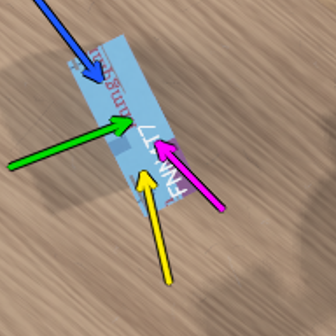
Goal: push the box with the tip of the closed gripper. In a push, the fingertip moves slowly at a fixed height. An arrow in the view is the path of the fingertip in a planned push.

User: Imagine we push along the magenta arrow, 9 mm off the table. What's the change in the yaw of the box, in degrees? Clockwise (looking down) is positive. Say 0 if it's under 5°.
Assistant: 0
